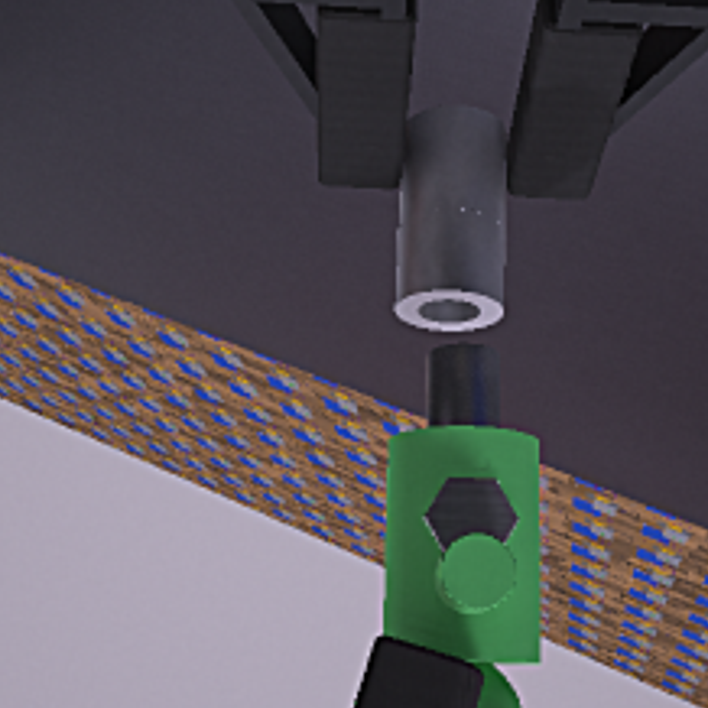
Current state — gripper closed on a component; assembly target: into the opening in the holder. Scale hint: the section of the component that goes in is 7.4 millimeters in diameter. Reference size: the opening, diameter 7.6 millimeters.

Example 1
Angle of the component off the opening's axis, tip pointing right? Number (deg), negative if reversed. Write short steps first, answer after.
Tip at (463, 353)
20 mm back along its center line: (462, 548)
If it were straight, that would be at (459, 547)
The difference has a component of 3.3 px right
At about 10.26 px/mm, that's 3.3 / 10.26 = 0.3 mm
Its rear end leans asin(0.3 / 20) = 1° that way, so its tip points left
Final answer: -1

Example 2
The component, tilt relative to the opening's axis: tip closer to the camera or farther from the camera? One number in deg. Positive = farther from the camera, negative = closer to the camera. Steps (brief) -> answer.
If it were straight, the component would be seen about 70° from end-on
It's seen about 73° from end-on
Its rear end leans 73 - 70 = 3° farther from the camera, so its tip points closer to the camera
Final answer: -3

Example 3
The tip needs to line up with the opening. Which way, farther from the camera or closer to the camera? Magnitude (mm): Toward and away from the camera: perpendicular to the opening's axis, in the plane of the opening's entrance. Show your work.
Tip at (463, 353), opening at (449, 311)
Gap along the axis ≈ 11.3 mm
Pushed straight in, it lands at (466, 251)
Its miss has a component of 60.1 px closer to the camera
Scale that way ≈ 3.51 px/mm
Offset = 60.1 / 3.51 = 17.1 mm
Final answer: farther, 17.1 mm

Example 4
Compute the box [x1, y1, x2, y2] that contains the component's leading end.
[427, 342, 500, 363]

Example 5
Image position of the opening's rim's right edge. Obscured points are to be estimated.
(481, 312)

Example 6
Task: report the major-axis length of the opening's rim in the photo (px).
64 px

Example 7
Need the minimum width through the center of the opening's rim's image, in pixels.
23 px

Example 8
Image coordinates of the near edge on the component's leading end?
(464, 342)

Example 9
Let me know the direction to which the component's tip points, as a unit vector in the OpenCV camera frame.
[0.03, -0.97, 0.23]

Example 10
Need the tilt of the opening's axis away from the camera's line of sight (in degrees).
68 degrees

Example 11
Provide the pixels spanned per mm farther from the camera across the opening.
3.1

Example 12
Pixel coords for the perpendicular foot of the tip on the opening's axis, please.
(446, 402)
